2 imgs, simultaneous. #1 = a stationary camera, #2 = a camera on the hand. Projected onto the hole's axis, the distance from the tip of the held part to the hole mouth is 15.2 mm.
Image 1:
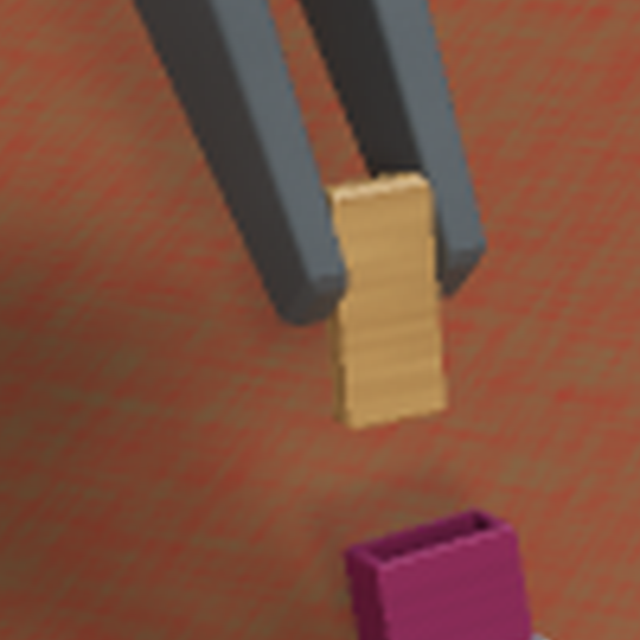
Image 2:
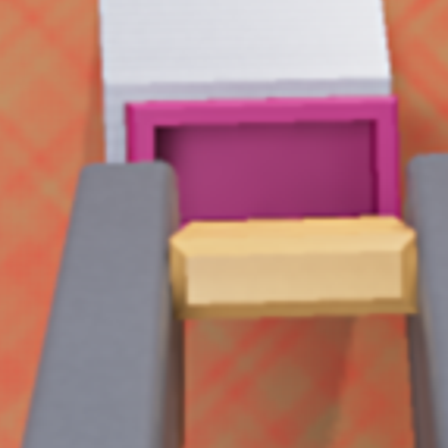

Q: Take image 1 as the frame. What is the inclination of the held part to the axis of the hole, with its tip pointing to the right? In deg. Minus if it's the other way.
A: -5
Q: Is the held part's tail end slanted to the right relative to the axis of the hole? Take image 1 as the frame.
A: yes
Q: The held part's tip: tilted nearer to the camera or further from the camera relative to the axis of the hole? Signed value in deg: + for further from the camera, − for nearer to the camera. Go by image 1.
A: 0
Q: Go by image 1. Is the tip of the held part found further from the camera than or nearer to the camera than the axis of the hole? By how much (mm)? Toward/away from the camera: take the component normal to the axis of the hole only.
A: 4.6 mm further
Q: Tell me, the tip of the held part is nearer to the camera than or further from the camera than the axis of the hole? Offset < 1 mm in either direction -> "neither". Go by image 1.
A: further
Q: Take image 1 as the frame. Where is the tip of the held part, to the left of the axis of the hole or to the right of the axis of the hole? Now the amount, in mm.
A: 2.4 mm left
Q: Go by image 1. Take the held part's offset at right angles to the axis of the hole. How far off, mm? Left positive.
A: 2.4 mm
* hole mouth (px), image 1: (428, 536)
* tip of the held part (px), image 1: (390, 420)
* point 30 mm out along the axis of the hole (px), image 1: (391, 321)
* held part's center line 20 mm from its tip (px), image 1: (379, 274)
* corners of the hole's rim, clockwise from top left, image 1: (358, 547), (473, 512), (498, 525), (382, 561)
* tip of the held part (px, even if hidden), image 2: (293, 252)
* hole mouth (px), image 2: (266, 171)
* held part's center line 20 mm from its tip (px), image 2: (293, 266)
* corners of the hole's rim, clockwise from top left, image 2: (152, 125), (377, 119), (379, 218), (155, 225)
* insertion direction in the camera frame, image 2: [-0.12, -0.07, 0.99]
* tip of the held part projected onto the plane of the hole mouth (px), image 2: (274, 239)
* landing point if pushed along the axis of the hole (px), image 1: (408, 528)
